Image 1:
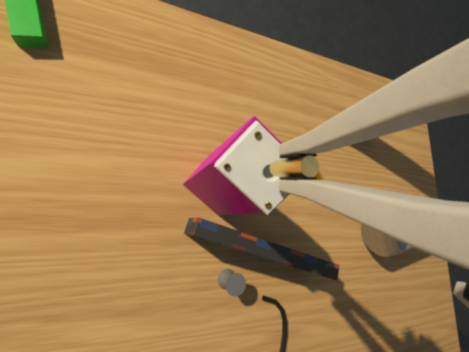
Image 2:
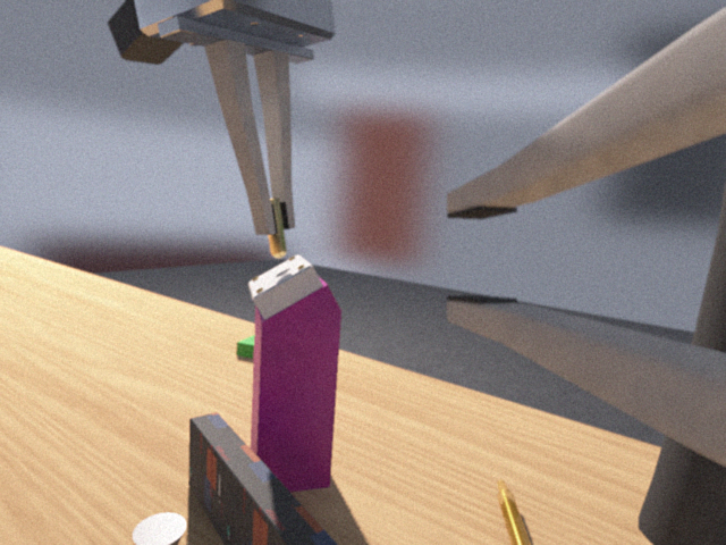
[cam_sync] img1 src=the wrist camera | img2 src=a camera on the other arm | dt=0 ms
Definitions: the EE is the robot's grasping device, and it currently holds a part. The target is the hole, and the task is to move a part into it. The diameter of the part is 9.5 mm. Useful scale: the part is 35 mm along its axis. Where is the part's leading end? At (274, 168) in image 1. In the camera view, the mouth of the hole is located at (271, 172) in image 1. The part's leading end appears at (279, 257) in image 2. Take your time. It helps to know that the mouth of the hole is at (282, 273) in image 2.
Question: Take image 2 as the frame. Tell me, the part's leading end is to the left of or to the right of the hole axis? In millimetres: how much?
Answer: 3.2 mm right
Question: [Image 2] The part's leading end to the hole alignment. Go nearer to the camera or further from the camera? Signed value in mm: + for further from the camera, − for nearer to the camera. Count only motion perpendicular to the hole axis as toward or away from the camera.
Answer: -2.8
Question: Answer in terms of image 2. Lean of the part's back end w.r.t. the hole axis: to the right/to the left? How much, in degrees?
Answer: 21° right
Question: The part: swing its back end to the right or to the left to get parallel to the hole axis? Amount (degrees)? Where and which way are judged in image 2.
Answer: 21° left
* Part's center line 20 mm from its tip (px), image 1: (292, 167)
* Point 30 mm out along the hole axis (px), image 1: (281, 186)
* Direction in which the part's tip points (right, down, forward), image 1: [-0.29, 0.00, 0.96]
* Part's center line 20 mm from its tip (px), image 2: (274, 224)
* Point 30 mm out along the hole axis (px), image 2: (256, 228)
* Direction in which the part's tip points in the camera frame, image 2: [0.10, 0.96, 0.24]
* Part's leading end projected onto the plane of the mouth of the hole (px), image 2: (286, 269)
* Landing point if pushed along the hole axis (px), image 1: (271, 165)
